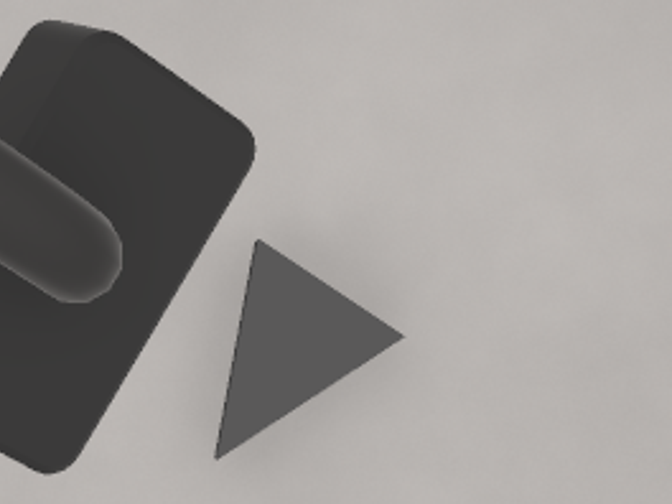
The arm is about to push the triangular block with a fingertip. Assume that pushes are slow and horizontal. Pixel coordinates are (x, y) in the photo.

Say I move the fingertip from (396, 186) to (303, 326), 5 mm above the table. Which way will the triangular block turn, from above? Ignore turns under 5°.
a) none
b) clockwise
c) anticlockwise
a
